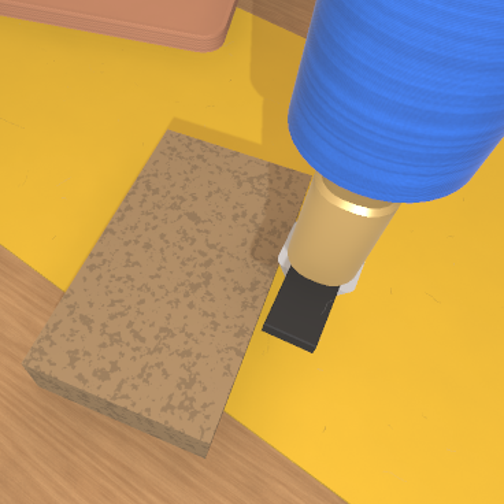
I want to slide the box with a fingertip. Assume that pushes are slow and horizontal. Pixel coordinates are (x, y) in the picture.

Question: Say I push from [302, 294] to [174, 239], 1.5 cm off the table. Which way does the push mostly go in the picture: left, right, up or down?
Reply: left

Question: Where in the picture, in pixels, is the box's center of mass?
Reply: [184, 274]

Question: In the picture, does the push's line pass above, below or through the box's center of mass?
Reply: Above it

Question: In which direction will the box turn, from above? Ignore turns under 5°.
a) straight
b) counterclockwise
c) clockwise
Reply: b
